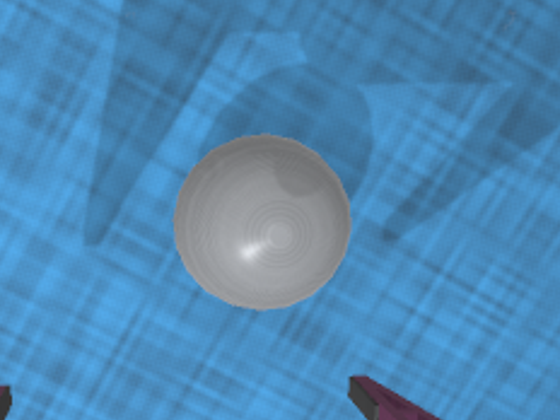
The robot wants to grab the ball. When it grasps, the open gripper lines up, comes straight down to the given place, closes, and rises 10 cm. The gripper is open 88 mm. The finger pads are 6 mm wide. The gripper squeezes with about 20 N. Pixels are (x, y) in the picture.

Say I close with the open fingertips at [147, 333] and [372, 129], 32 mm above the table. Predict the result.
It's held firmly, and lifts cleanly.
